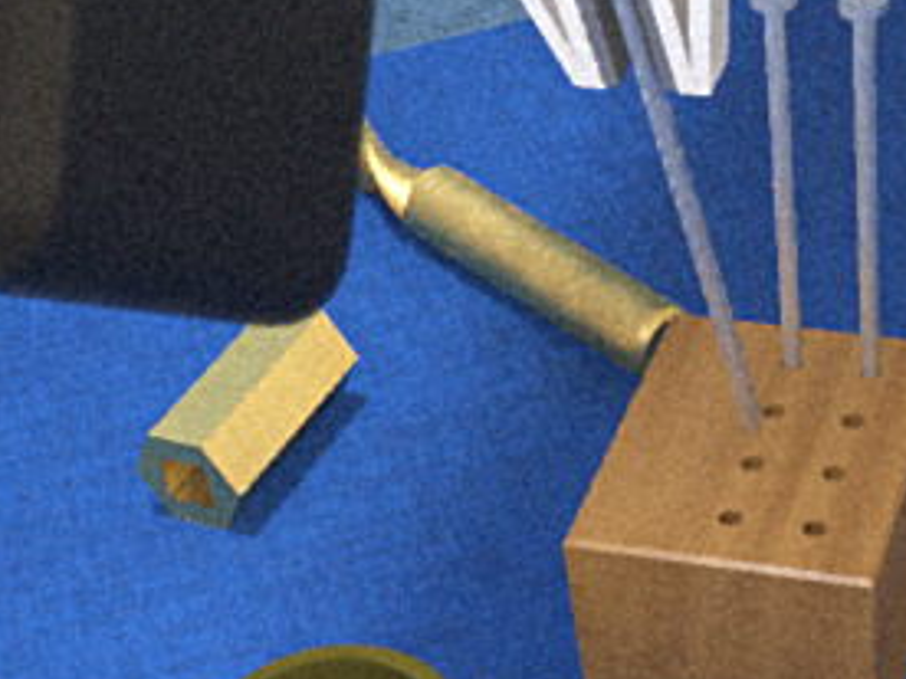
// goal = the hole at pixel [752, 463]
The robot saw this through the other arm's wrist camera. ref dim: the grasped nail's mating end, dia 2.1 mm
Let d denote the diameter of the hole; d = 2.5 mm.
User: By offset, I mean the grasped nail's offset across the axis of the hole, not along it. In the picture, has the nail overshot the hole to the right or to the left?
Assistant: It has overshot to the right.
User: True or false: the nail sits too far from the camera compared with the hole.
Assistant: True
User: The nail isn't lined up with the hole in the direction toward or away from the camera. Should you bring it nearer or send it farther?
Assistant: Nearer
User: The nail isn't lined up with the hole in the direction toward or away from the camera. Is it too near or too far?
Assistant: Too far
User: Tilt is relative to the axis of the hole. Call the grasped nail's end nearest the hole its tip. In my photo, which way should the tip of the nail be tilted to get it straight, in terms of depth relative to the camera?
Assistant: Toward the camera
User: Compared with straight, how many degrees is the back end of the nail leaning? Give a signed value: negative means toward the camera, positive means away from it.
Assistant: -8°
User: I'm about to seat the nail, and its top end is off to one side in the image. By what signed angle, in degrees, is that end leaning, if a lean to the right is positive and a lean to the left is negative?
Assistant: -9°
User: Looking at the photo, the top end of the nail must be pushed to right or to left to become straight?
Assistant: right
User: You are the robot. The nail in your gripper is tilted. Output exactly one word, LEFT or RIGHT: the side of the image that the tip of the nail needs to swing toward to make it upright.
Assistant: LEFT
